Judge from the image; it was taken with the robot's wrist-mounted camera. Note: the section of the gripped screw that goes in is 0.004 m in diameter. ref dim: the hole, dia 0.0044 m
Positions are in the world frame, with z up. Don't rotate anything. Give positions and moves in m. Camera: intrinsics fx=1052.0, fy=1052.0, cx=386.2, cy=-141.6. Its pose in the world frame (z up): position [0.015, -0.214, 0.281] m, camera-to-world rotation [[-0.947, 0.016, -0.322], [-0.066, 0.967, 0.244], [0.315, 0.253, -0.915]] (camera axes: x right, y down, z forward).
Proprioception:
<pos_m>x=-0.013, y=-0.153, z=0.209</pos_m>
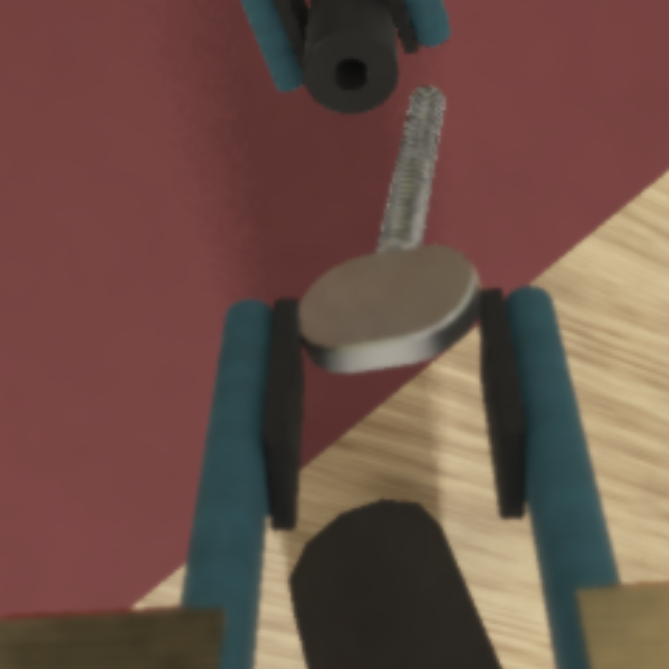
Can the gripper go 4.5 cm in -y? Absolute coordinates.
x=-0.013, y=-0.198, z=0.209
